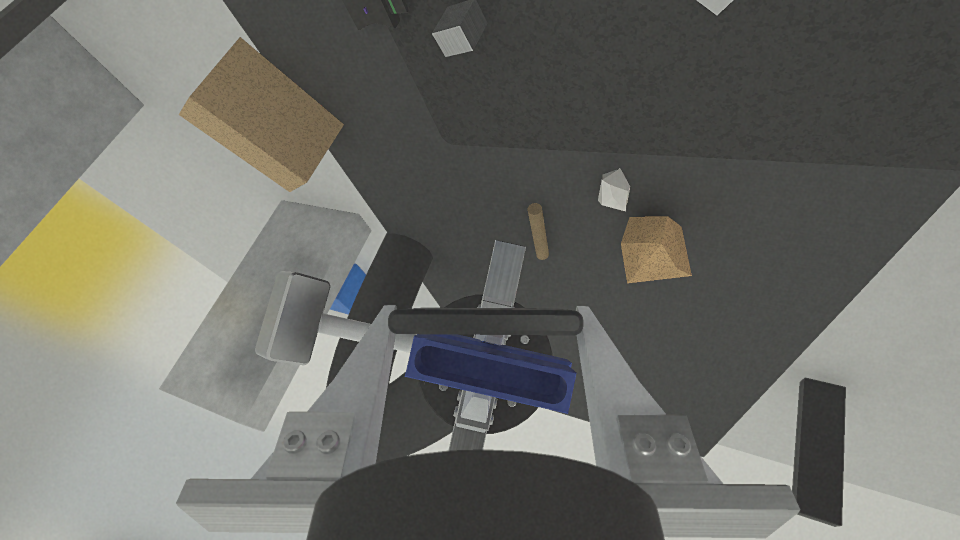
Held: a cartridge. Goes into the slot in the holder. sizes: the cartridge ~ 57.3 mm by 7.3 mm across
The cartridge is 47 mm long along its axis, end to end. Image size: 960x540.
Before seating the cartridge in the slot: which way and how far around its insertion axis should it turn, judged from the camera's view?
clockwise 12°
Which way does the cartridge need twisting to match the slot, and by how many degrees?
Clockwise, 12°
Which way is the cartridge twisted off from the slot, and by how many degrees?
Counterclockwise, 12°
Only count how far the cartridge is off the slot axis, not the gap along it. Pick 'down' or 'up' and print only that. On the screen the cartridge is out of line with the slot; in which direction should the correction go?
down
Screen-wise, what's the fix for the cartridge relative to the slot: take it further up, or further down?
Take it further down on the screen.
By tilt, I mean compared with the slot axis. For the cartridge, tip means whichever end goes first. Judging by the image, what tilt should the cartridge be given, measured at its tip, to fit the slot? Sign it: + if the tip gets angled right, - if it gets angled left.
-2°
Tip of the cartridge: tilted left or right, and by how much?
Right by 2°
